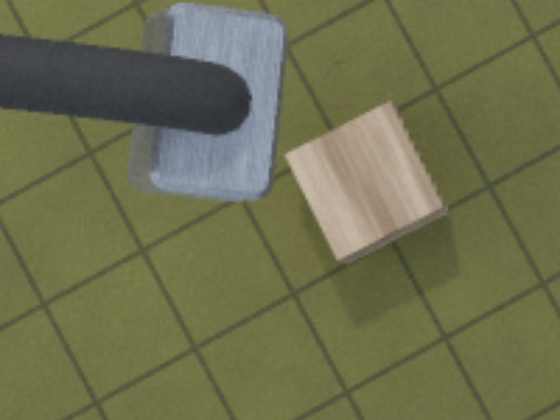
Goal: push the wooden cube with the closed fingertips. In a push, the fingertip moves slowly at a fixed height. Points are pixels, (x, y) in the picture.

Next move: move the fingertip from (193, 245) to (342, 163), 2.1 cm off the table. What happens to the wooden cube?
It slides, and turns clockwise by about 35° (seen from above).
